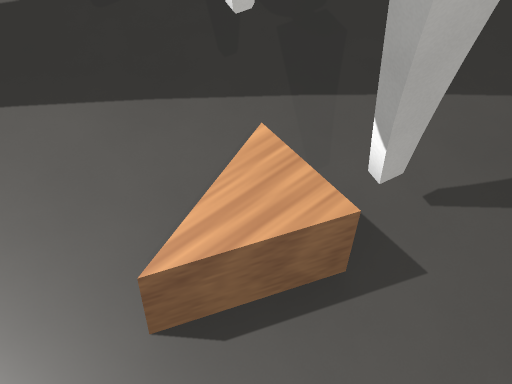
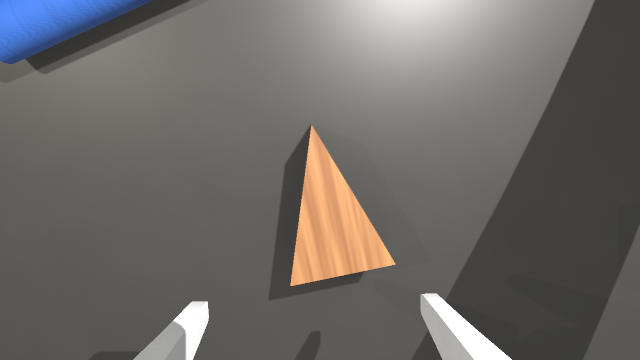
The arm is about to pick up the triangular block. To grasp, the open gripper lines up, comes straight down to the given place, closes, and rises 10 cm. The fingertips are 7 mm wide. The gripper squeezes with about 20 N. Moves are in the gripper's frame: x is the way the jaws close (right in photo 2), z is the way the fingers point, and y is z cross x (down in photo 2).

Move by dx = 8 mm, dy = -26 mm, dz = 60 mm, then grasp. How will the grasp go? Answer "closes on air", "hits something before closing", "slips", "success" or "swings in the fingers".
closes on air

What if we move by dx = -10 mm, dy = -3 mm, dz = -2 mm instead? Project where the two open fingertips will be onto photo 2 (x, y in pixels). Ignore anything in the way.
(176, 304) and (393, 297)

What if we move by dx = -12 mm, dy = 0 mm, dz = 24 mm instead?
(193, 281) and (374, 275)

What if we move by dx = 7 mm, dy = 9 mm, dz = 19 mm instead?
(240, 305) and (424, 299)
